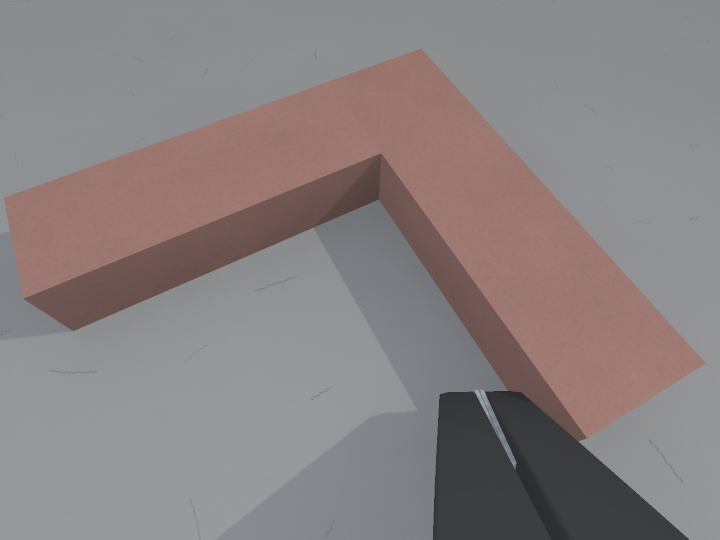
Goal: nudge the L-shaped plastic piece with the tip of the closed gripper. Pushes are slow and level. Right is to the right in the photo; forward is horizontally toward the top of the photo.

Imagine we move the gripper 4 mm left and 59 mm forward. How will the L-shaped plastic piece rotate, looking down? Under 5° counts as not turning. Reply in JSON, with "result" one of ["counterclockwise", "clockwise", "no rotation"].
{"result": "counterclockwise"}

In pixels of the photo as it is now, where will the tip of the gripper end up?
(432, 165)

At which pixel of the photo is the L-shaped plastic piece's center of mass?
(354, 210)

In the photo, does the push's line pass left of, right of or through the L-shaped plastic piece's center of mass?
Right of it

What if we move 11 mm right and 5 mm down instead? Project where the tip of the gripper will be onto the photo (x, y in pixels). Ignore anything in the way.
(526, 407)

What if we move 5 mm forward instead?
(474, 377)
